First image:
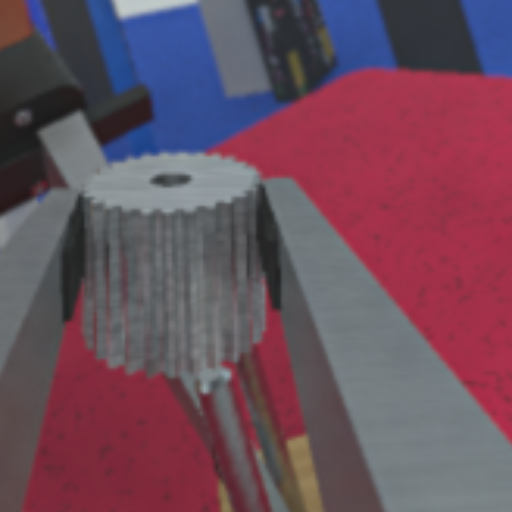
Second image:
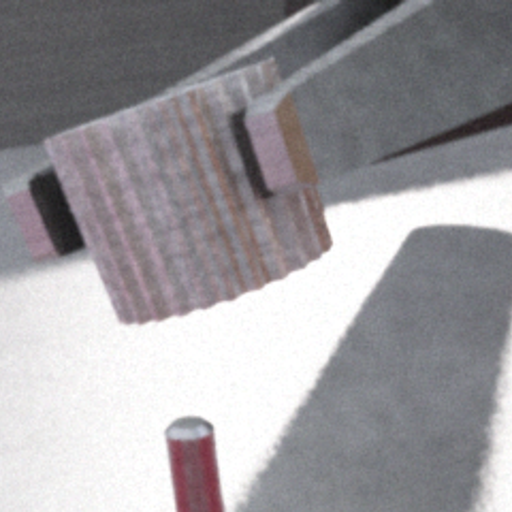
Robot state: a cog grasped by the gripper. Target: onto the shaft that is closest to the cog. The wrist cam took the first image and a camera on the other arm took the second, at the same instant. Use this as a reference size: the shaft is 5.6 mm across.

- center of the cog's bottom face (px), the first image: (175, 325)
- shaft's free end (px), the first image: (210, 373)
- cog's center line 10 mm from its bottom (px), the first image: (173, 250)
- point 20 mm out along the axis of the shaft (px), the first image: (171, 242)
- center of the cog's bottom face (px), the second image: (226, 281)
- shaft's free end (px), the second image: (188, 421)
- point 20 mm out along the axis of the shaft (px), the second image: (163, 236)
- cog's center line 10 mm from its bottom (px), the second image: (193, 191)
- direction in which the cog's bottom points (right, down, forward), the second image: [0.31, 0.87, 0.39]
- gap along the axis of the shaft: 1.30 cm
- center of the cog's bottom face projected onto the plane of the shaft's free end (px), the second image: (238, 392)
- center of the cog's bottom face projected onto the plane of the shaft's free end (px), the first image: (202, 417)

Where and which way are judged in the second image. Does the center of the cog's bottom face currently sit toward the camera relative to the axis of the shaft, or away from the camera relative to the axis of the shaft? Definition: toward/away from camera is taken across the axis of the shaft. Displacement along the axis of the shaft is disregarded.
away

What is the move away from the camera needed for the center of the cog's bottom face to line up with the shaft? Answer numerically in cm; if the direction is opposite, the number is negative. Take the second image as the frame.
-0.71

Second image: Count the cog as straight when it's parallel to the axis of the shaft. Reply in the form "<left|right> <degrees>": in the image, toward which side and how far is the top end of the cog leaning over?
left 14

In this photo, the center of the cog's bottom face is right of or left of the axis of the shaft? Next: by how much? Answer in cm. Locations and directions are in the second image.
right, 0.59 cm

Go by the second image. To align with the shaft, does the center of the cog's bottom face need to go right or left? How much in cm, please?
left, 0.59 cm

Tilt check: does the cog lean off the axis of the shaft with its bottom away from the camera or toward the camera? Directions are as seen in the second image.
toward

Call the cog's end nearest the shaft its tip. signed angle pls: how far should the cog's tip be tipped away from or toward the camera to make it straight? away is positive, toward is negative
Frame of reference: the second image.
+6°
